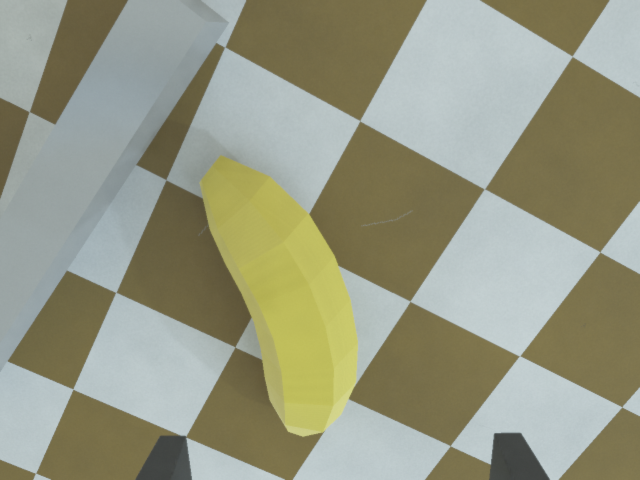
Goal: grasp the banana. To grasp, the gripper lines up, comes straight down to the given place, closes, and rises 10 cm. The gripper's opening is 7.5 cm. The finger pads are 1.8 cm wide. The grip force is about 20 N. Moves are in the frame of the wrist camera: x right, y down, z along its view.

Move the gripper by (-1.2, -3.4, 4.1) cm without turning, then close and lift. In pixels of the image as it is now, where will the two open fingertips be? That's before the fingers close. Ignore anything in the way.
(180, 310) and (413, 306)

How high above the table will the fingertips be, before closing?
1.1 cm

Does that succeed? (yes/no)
yes
